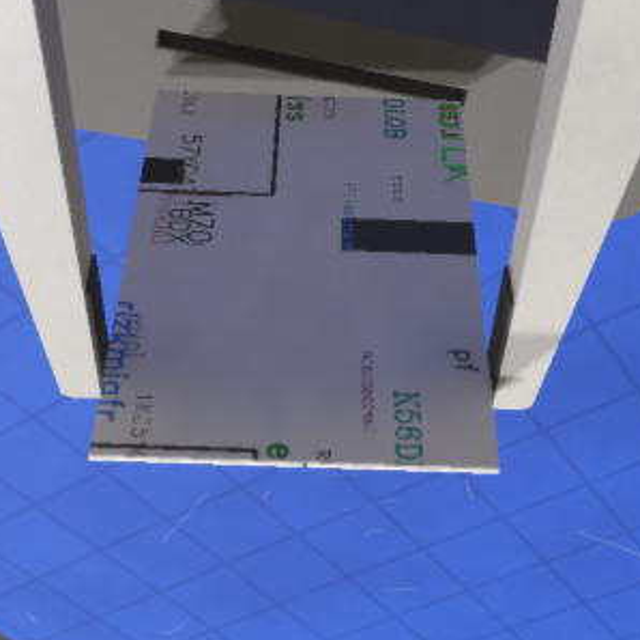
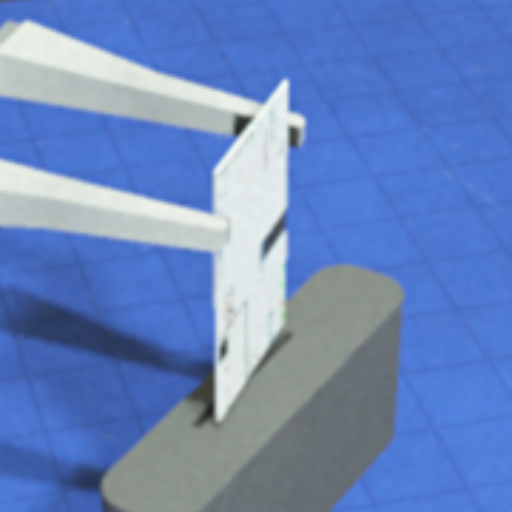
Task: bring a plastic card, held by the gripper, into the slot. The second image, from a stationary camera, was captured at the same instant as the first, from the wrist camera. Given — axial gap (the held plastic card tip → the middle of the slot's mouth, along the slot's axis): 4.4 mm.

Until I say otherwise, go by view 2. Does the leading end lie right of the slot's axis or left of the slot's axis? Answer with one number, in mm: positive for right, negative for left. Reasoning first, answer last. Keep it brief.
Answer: Leading end at [251, 369], slot at [244, 377]
Gap along the axis ≈ 4.4 mm
Pushed straight in, it lands at [251, 381]
Its miss has a component of 7.4 px right
Scale that way ≈ 3.28 px/mm
Offset = 7.4 / 3.28 = 2.3 mm
So: 2.3
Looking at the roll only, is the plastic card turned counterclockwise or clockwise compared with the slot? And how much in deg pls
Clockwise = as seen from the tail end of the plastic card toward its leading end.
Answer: 10 degrees counterclockwise
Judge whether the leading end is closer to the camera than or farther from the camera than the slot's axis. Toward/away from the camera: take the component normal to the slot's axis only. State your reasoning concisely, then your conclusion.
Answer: View 2: leading end at [251, 369], slot at [244, 377]
View 1: leading end at [308, 97], slot at [315, 69]
Let g be the gap along the axis, d the offset away from view 2's camera, and s the offset to the right in view 2
s ≈ 2.3 mm
In view 2 it looks 2.4 mm out along the axis: 0.8 g + 0.61 d = 2.4
In view 1 it looks -1.0 mm across the axis (right is positive): 0.94 d + 0.35 s = -1.0
Solving: g = 4.5 mm, d = -1.9 mm
So: Closer
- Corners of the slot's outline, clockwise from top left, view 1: [158, 30], [469, 91], [463, 106], [156, 46]
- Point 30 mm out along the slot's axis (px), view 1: [312, 171]
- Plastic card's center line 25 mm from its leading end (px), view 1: [305, 182]
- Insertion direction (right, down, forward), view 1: [0.01, -0.77, 0.64]
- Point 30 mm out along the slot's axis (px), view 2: [244, 296]
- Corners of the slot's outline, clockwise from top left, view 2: [189, 424], [286, 329], [295, 333], [198, 428]
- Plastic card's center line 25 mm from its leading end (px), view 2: [251, 302]
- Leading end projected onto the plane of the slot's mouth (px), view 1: [309, 83]
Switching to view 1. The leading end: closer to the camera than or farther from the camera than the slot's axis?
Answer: Farther
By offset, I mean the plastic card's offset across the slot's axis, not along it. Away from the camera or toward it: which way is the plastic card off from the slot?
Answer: away
